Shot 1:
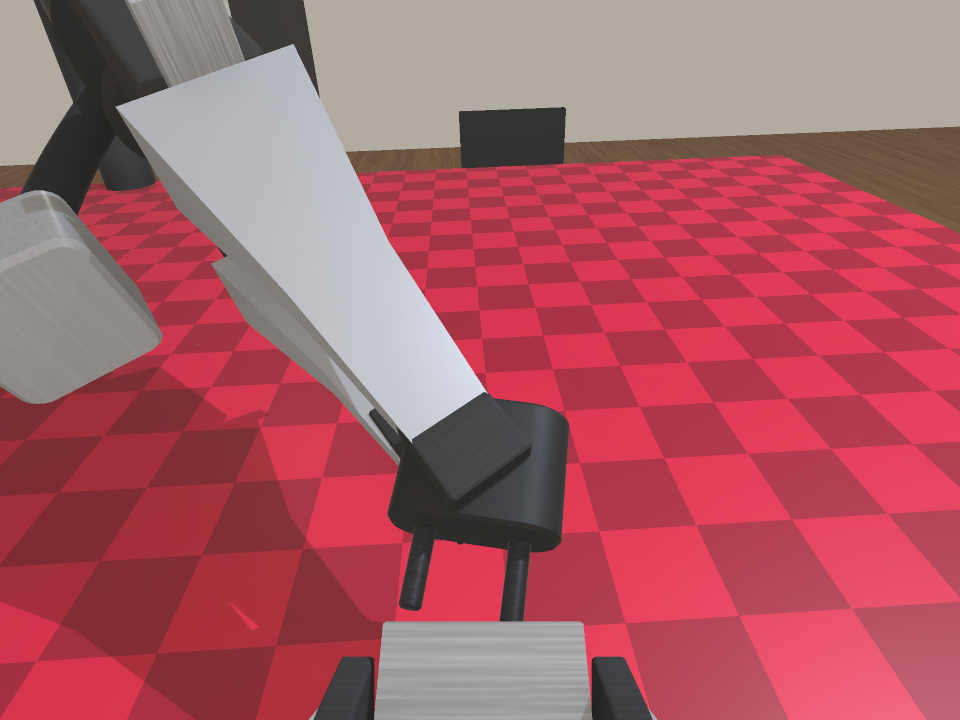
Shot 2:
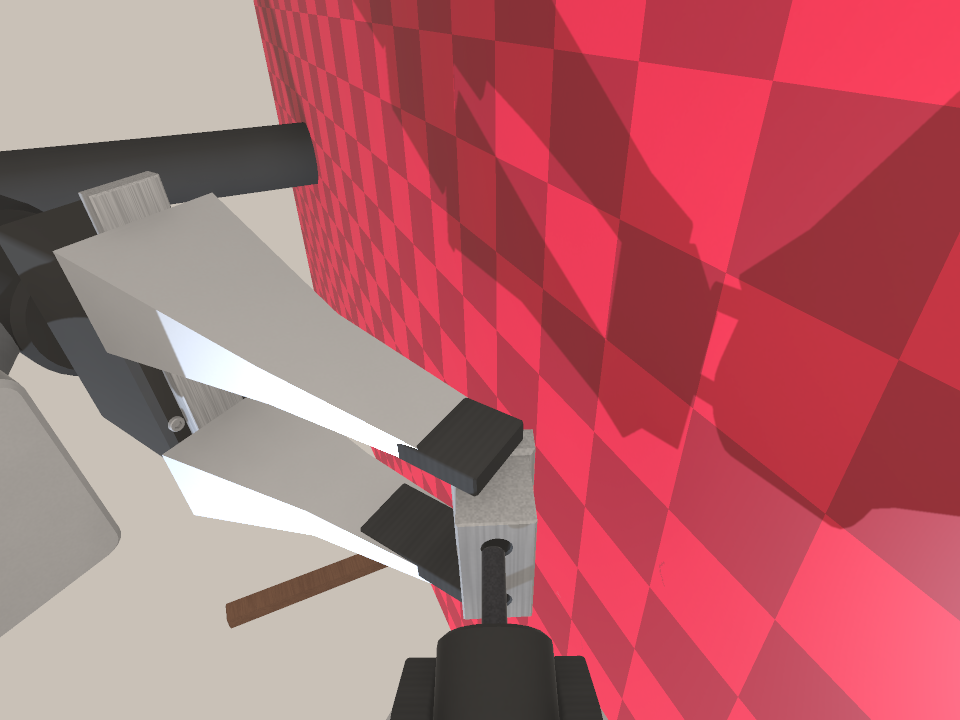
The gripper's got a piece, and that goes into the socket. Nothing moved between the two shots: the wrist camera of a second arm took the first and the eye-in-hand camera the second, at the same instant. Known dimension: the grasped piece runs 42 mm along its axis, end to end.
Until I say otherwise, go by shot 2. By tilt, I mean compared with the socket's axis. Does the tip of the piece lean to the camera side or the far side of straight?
It leans to the camera side, by 8°.
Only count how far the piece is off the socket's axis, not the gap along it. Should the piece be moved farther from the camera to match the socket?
Yes
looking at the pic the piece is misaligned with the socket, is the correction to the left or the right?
to the right
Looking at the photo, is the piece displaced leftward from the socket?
Yes
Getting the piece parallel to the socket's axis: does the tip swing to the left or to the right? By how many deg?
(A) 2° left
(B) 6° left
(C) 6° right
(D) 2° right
A
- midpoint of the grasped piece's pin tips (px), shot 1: (459, 617)
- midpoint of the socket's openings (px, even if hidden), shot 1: (483, 628)
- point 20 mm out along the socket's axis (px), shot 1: (483, 520)
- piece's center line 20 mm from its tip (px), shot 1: (476, 510)
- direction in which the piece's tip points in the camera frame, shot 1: [-0.15, 0.83, -0.54]
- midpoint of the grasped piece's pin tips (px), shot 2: (493, 571)
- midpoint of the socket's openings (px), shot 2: (497, 575)
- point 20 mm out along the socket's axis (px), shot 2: (503, 679)
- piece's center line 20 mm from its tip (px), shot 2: (495, 686)
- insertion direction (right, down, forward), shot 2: [-0.04, -0.60, 0.80]
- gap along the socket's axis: 1.8 mm
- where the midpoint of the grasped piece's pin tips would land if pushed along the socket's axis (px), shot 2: (493, 563)
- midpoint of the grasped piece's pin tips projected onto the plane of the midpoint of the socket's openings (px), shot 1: (459, 627)
